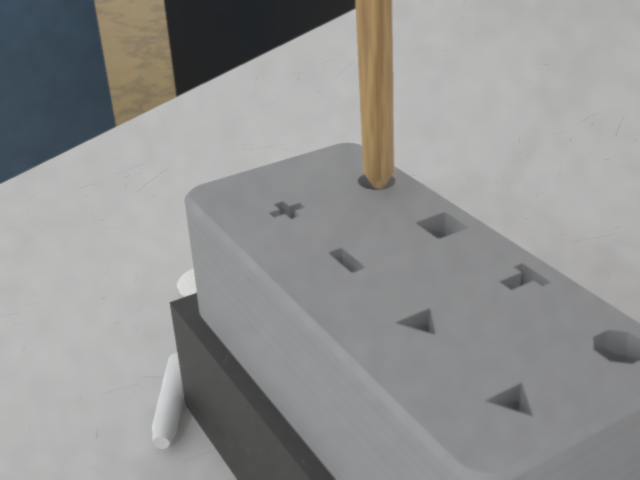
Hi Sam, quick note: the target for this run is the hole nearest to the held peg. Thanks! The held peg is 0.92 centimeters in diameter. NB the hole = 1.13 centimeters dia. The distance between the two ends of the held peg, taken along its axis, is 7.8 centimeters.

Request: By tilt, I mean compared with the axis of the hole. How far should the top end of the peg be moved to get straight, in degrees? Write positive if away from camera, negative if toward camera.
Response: +10°
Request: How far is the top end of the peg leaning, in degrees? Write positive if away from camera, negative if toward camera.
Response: -10°
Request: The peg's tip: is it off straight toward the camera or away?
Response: Away, by 10°.
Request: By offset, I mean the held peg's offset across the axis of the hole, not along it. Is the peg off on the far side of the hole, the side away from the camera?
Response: No
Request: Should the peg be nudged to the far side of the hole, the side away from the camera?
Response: Yes
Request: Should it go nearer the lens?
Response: No
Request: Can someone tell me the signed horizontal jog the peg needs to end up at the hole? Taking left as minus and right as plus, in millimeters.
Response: -0.7 mm
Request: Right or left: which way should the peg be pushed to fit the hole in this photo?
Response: It should be pushed to the left.
